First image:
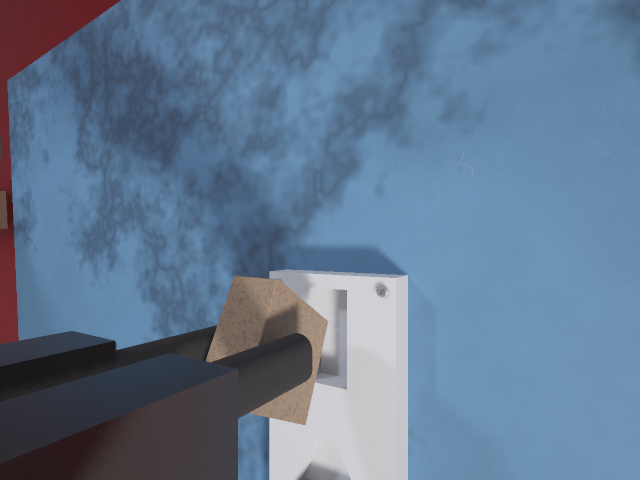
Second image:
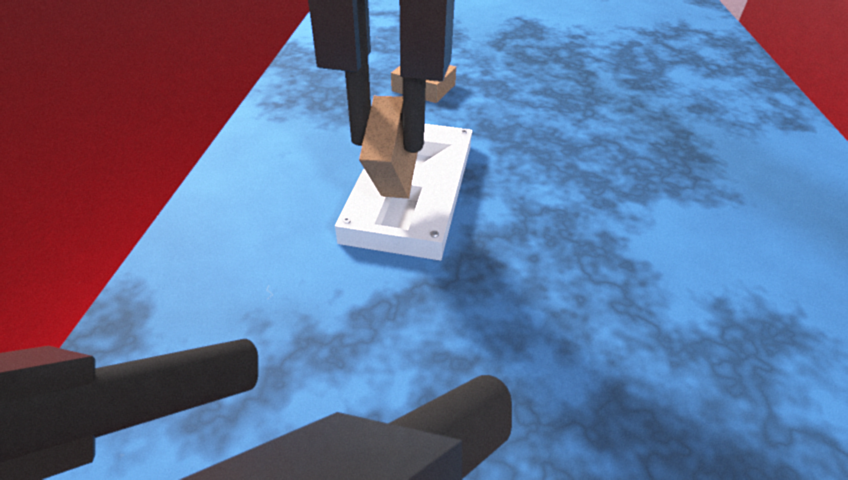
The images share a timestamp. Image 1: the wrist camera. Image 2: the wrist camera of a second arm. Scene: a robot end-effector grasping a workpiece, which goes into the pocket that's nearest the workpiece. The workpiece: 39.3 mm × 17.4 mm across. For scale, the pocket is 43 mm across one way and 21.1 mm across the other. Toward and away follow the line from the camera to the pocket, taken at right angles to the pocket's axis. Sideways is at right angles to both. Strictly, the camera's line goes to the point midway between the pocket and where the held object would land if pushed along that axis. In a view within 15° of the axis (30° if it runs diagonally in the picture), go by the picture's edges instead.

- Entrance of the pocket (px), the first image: (326, 336)
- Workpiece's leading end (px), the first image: (298, 367)
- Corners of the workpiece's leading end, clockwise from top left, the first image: (291, 316), (328, 321), (306, 425), (266, 415)
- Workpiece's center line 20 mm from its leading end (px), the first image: (274, 355)
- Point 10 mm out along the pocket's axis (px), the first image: (314, 341)
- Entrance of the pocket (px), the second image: (399, 204)
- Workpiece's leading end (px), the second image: (401, 168)
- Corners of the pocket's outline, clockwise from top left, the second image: (391, 182), (423, 186), (408, 229), (373, 224)
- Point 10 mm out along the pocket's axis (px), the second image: (399, 192)
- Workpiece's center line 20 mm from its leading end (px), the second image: (393, 151)
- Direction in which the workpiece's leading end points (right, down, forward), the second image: [0.18, 0.34, 0.92]
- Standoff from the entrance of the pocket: 22.4 mm
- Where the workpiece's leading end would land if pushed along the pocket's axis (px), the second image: (401, 197)
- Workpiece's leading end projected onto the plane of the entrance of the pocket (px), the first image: (326, 353)

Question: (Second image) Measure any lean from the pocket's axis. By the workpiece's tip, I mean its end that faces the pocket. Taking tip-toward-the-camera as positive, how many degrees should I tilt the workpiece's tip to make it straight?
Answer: 26 degrees

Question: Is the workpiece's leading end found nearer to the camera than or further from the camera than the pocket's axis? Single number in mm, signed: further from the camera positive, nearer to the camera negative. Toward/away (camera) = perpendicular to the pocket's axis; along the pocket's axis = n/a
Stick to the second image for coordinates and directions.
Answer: 7.2

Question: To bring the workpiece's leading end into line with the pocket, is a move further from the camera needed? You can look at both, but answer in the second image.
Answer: No

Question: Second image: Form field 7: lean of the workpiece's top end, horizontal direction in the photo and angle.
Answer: Left, 12°

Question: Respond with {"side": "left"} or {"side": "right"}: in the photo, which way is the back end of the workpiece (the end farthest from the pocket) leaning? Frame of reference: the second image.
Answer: {"side": "left"}

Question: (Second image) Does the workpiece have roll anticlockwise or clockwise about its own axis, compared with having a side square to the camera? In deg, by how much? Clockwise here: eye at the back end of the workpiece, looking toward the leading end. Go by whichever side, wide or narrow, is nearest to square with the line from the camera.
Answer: 33° clockwise

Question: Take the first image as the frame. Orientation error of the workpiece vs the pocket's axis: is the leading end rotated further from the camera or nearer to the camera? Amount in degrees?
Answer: 19° further

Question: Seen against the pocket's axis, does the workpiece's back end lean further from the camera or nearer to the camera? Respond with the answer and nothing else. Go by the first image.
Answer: Nearer

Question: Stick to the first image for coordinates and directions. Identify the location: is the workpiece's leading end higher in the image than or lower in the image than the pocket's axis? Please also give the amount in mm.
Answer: 6.7 mm lower

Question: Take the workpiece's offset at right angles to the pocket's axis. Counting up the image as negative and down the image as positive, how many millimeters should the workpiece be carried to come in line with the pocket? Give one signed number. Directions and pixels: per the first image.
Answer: -6.7 mm
